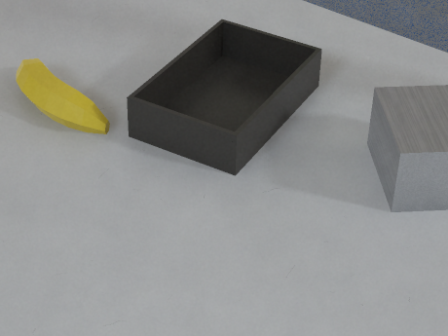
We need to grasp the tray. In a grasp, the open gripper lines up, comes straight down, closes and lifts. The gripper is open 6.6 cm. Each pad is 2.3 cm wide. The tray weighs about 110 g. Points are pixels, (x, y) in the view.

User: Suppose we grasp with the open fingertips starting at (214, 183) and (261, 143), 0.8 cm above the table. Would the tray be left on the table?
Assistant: Yes.
